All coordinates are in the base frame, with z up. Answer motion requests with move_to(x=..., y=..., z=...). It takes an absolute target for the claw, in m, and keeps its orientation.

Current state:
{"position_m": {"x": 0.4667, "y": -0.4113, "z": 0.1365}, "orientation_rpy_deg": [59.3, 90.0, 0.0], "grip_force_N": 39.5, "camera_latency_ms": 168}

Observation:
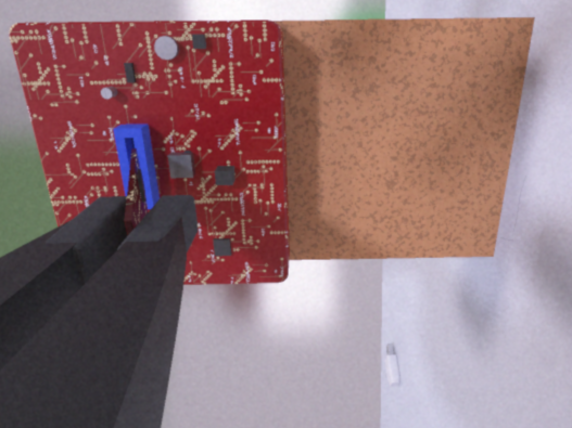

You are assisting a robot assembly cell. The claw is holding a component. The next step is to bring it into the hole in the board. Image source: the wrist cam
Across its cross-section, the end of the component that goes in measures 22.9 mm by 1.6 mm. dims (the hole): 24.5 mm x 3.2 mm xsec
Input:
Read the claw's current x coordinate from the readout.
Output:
0.4667
